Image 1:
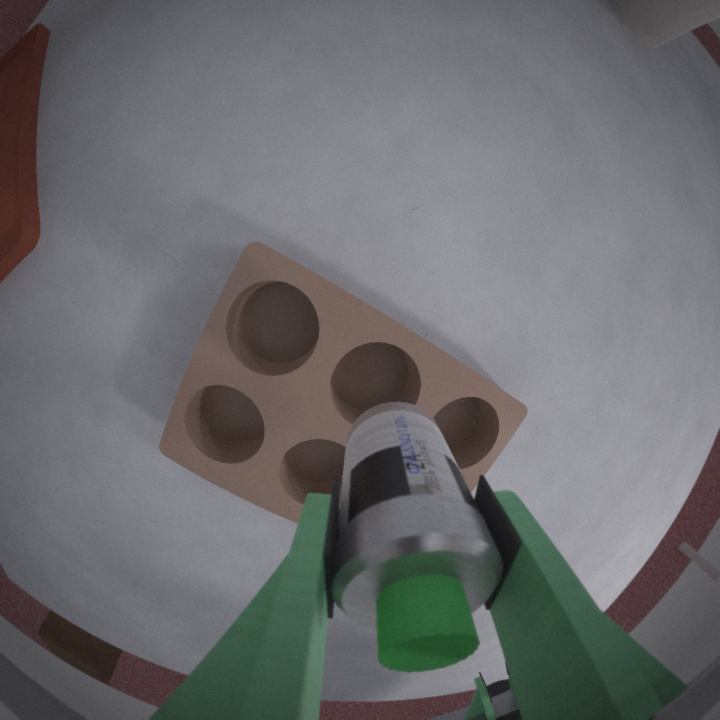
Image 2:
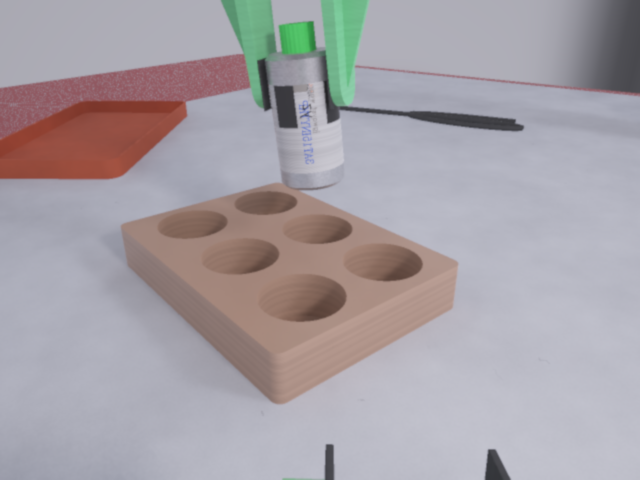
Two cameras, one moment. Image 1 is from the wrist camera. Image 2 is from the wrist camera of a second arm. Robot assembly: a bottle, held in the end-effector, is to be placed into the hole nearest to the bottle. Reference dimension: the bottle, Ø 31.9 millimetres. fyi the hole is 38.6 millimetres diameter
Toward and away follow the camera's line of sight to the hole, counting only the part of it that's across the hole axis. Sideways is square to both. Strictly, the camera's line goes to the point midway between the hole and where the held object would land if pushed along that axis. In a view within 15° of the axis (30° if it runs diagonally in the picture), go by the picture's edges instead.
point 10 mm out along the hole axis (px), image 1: (379, 395)
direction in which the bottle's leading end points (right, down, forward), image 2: [0.10, 0.91, 0.41]
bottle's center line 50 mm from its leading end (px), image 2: (302, 78)

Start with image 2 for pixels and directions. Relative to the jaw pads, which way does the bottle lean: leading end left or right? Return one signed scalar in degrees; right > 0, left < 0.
0

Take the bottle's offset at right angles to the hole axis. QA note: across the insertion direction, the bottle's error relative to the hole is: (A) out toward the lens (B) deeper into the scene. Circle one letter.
A

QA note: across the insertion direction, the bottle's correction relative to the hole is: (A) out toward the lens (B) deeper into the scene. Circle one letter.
B

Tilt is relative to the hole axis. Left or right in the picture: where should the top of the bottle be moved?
Right
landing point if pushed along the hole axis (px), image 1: (379, 409)
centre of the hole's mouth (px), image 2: (317, 228)
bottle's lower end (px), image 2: (313, 181)
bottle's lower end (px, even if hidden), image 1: (393, 443)

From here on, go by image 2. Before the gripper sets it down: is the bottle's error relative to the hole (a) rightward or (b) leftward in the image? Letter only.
b

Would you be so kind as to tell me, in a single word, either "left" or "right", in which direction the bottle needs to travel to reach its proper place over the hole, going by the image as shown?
right

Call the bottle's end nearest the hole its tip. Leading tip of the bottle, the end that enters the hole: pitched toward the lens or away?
Toward the lens

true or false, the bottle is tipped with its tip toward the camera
true
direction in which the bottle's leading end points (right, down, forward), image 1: [0.01, -0.23, 0.97]
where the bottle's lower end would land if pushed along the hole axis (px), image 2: (314, 236)
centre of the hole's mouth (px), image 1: (376, 387)
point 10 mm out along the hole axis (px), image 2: (317, 211)
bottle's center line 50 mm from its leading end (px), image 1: (413, 553)
